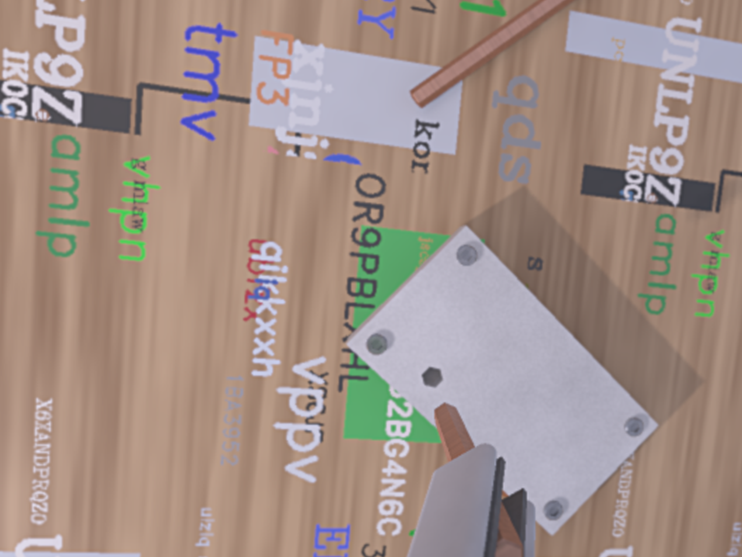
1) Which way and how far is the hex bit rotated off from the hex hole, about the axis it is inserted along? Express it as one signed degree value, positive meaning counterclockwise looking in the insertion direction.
-11°
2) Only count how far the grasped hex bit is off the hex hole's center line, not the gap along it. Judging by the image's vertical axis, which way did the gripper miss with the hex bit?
Down
